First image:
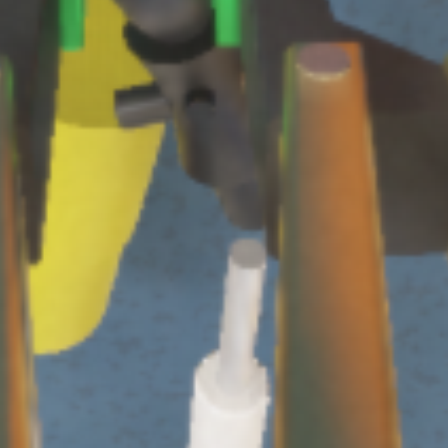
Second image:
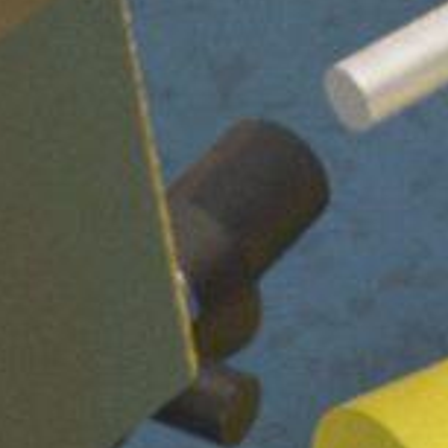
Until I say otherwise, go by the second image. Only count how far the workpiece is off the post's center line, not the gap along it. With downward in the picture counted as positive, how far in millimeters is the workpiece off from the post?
+2 mm

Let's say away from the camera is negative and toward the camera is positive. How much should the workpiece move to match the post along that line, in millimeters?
+3 mm

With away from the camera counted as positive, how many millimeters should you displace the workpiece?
-3 mm

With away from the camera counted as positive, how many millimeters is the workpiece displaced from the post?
3 mm

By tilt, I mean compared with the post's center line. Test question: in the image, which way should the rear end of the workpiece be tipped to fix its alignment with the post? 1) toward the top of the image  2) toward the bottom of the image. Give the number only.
1

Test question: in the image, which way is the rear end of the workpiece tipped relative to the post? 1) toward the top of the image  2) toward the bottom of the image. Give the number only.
2

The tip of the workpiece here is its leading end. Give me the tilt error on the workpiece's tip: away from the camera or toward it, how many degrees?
Away from the camera, 15°
